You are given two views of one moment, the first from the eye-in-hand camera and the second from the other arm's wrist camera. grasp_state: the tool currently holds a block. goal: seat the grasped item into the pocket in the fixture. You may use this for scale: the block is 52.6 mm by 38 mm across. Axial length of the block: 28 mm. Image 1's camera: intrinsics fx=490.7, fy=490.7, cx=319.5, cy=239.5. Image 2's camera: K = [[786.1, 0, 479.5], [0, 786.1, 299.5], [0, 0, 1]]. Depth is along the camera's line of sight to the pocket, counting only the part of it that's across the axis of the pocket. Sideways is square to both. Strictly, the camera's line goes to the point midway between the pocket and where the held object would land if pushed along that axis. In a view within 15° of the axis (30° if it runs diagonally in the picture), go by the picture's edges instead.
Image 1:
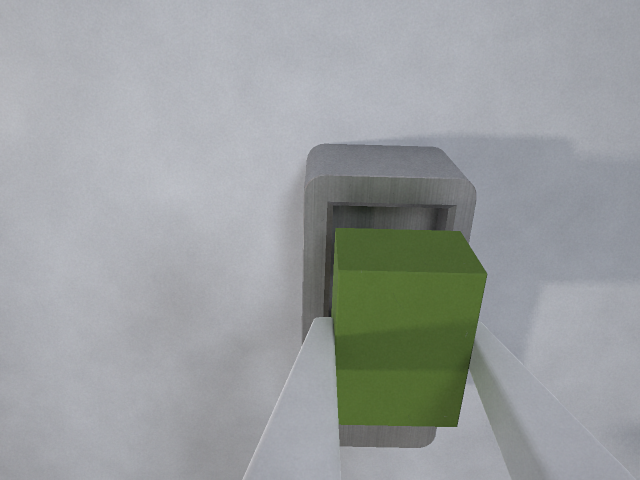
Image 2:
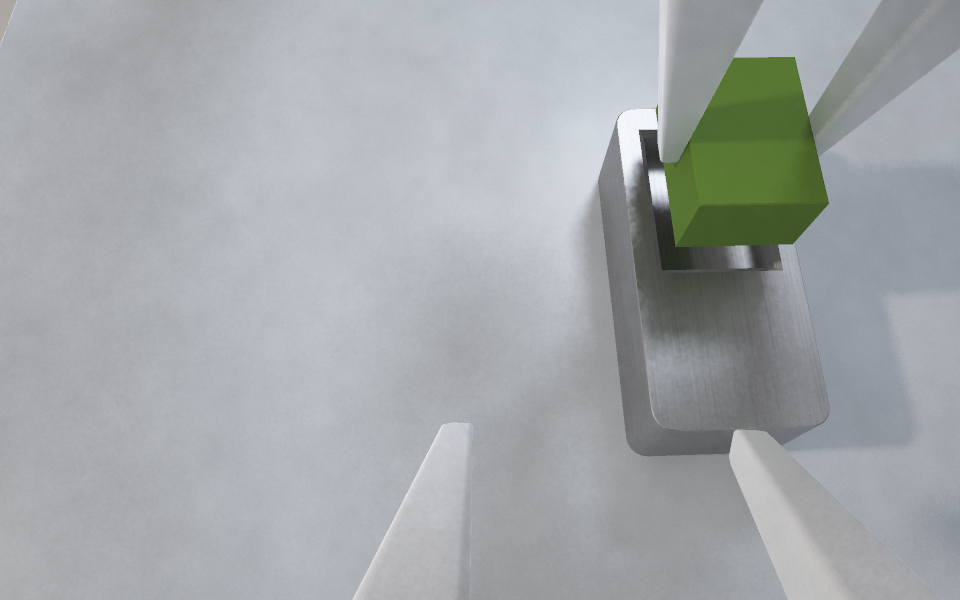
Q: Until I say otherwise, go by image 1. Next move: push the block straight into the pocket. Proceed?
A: Yes. It's lined up and straight, so guide it straight in.
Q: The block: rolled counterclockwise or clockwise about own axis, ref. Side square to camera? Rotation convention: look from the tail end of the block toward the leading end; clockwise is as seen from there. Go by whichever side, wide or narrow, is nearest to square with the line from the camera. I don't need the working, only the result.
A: Clockwise
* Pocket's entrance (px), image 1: (384, 279)
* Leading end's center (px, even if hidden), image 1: (390, 302)
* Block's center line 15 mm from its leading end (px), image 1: (396, 329)
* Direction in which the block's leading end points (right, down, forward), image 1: [0.00, -0.42, 0.91]
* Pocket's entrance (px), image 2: (708, 197)
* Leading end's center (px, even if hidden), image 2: (721, 175)
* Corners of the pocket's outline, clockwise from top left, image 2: (644, 134), (749, 132), (776, 265), (663, 267)
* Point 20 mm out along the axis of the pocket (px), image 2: (726, 167)
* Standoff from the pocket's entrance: 15.0 mm
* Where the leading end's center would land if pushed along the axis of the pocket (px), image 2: (708, 197)
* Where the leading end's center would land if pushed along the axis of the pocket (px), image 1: (384, 279)
